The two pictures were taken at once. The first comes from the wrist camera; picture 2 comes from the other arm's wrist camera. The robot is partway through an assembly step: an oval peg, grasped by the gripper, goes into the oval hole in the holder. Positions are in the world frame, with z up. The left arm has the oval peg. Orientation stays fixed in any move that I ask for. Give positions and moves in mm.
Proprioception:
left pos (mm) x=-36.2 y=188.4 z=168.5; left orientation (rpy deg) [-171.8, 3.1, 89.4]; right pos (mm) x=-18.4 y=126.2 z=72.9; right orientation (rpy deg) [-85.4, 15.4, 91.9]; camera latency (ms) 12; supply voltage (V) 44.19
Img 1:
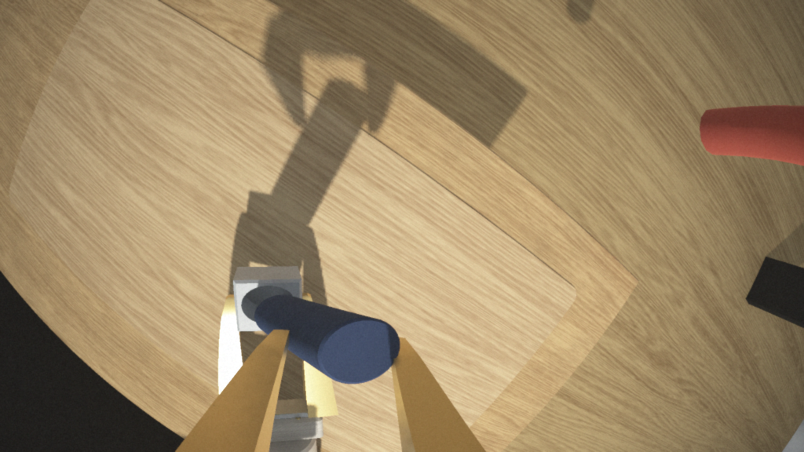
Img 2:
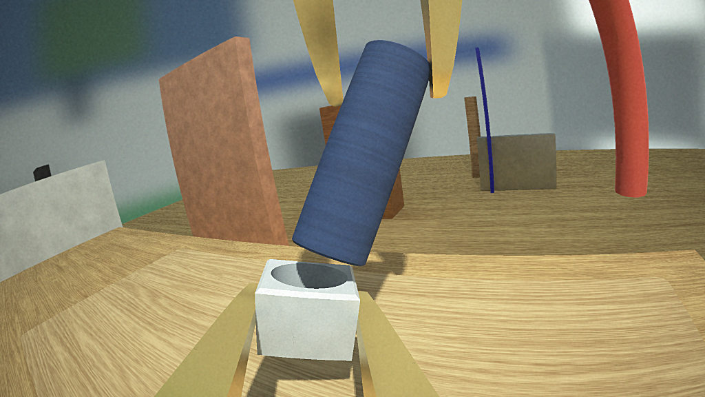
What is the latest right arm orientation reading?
[-85.4, 15.4, 91.9]

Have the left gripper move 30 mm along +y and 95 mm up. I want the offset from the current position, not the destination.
x=0.0 y=30.0 z=95.0
